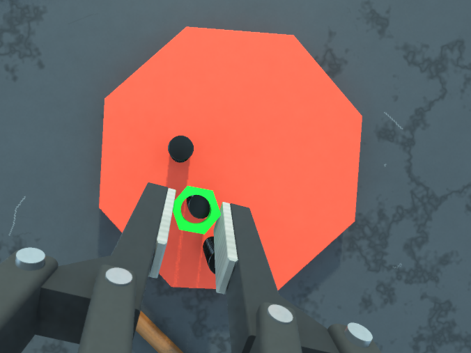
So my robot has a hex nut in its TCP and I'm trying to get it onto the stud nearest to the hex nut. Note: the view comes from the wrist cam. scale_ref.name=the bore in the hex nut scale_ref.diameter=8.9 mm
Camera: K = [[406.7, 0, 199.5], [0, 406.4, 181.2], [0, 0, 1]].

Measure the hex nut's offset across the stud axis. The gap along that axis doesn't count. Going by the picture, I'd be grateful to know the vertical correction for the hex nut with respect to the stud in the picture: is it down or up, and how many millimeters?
Up, 0.7 mm
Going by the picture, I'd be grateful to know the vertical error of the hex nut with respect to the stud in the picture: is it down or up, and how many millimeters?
Down, 0.7 mm
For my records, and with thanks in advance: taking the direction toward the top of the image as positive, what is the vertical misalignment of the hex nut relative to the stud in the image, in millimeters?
-0.7 mm
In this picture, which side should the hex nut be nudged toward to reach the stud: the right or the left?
It should be nudged toward the right.
